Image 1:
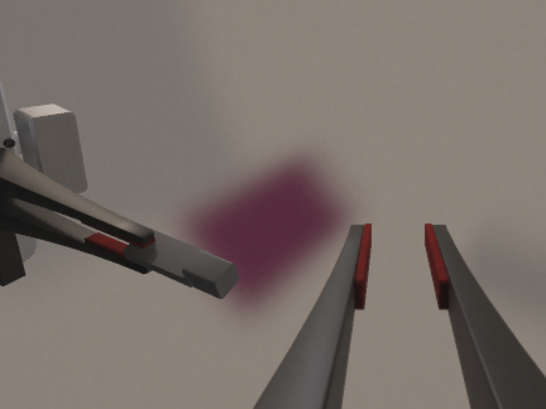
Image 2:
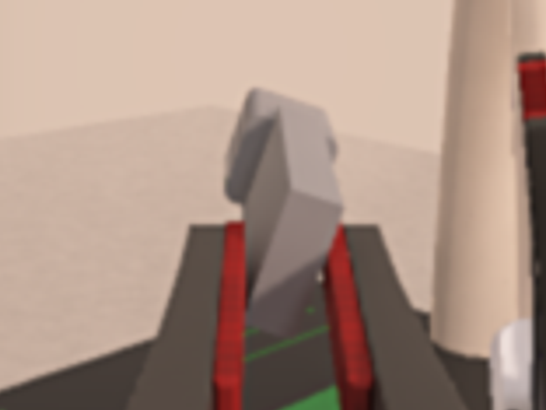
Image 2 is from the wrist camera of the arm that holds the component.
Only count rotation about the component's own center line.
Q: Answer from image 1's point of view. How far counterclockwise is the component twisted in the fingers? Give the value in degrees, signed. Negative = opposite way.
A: +19

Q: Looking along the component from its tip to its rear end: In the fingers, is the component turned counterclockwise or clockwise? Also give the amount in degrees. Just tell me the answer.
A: counterclockwise, 19°

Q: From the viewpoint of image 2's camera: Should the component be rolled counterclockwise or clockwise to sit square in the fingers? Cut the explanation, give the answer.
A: counterclockwise

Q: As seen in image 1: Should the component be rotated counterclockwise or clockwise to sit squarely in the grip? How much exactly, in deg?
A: clockwise, 19°
